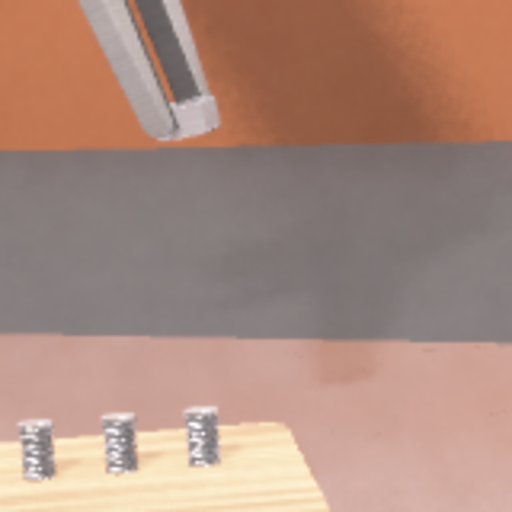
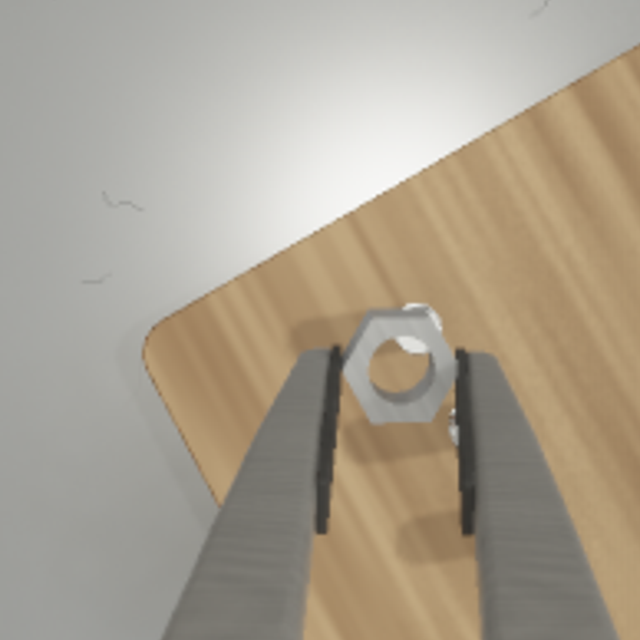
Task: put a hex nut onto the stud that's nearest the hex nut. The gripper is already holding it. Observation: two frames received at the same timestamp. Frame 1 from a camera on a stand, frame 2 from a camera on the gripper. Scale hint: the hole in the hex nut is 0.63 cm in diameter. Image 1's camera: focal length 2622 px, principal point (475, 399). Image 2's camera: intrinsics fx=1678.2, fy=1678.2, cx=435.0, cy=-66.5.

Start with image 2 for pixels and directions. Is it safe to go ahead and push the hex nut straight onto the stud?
No. Tilt the hex nut's rear end 6 deg left and 7 deg toward the top of the picture, pivoting on its leading end. Move the hex nut 2.5 mm right. Then push it straight on.
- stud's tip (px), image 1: (200, 409)
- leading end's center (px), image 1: (188, 133)
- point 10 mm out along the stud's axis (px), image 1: (196, 351)
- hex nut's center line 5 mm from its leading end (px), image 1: (182, 104)
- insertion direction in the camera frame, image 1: [0.05, 0.98, 0.19]
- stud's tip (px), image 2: (417, 330)
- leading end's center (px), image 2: (396, 359)
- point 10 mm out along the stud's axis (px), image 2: (418, 335)
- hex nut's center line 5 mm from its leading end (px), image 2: (401, 369)
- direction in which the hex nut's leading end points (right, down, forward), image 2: [-0.12, 0.05, 0.99]
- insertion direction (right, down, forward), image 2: [-0.02, 0.17, 0.98]
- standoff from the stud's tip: 46.8 mm
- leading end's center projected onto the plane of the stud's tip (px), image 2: (397, 329)
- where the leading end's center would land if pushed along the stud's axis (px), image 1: (207, 406)

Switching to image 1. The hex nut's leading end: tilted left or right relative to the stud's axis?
right

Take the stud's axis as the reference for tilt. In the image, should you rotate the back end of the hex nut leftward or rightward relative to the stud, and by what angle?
Rightward, 9°
